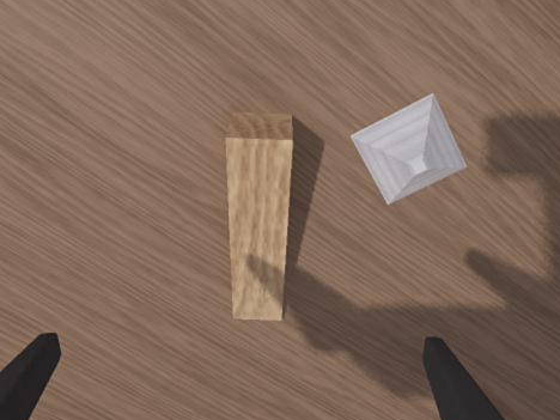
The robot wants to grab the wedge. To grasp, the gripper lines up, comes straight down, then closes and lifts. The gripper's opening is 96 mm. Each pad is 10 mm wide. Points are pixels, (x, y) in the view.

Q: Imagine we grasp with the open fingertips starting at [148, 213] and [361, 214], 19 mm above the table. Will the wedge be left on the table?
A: No
